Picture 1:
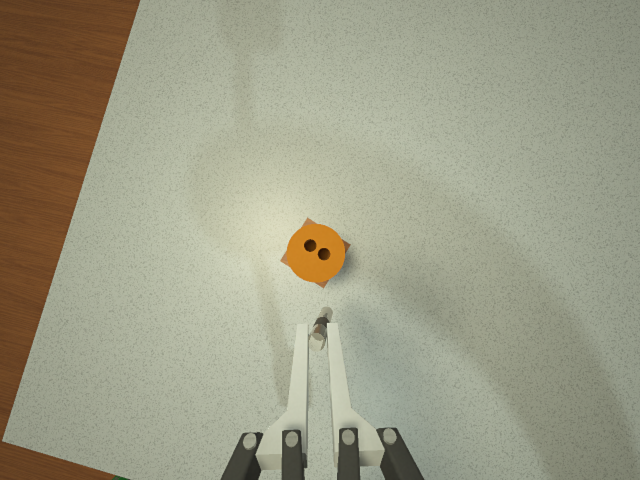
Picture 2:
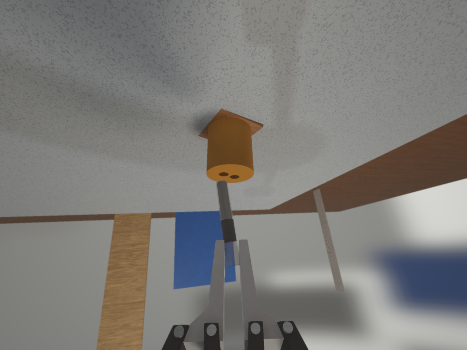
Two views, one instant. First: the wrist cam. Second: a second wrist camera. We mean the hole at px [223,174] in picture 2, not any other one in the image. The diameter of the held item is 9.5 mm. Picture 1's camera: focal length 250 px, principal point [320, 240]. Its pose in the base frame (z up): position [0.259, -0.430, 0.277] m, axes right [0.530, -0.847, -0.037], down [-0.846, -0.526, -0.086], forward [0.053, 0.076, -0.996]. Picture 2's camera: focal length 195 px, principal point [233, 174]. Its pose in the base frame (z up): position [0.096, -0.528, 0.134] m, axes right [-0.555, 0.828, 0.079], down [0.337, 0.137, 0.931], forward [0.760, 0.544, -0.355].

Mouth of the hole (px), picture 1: [324, 254]
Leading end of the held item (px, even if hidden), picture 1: [326, 312]
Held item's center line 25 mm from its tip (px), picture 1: [323, 321]
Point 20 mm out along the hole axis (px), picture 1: [325, 254]
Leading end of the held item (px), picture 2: [221, 181]
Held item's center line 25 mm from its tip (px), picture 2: [225, 211]
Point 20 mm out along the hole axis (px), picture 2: [223, 192]
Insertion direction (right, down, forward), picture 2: [-0.02, -0.92, 0.39]
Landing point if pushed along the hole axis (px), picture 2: [221, 154]
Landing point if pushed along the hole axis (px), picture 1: [325, 305]
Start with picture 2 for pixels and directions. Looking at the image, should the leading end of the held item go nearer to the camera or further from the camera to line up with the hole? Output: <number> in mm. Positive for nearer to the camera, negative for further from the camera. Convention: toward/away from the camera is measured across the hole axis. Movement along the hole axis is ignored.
-44.3
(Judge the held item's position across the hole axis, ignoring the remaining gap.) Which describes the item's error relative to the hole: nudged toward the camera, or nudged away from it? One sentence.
It's nudged toward the camera.
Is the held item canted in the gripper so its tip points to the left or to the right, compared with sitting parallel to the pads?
Left
